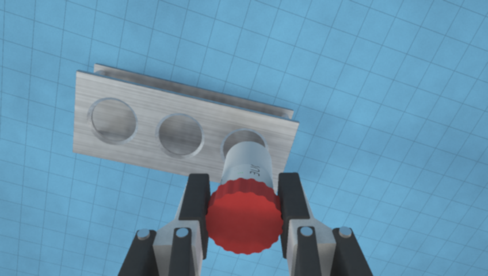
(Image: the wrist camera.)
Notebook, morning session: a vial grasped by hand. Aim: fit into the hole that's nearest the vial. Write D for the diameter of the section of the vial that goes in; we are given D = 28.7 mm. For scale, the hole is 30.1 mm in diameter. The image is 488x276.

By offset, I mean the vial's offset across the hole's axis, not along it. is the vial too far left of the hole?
no
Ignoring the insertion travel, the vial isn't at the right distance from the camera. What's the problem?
It's too close to the camera.
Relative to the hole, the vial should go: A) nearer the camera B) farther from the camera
B
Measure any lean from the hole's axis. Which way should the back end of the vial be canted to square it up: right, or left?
It should be canted right.
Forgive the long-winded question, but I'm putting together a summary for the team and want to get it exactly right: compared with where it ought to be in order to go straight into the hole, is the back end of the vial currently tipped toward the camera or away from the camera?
Away
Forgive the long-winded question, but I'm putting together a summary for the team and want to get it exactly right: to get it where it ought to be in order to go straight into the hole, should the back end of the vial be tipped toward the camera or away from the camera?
Toward
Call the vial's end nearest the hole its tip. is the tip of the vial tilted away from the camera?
no
